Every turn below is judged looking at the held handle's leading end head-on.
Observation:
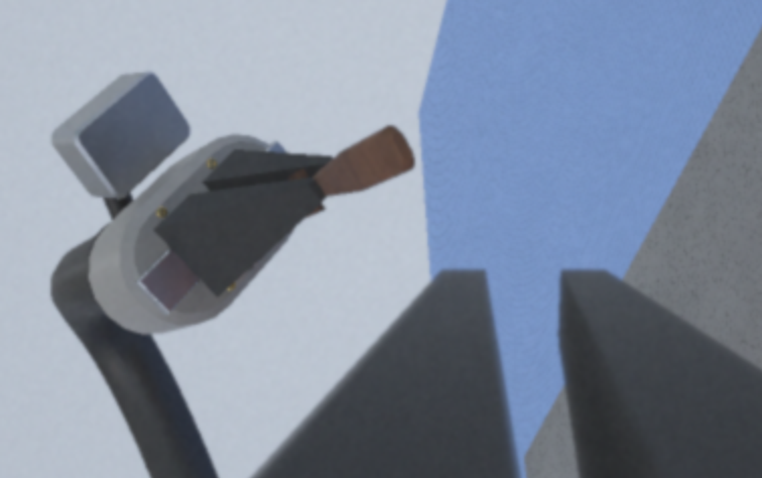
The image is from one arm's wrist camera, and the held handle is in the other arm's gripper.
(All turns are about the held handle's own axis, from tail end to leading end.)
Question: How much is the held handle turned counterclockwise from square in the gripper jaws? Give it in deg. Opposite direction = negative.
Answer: -16
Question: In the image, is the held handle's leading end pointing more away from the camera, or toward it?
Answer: Toward
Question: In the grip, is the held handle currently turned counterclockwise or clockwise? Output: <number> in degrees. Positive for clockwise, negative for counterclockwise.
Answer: 16
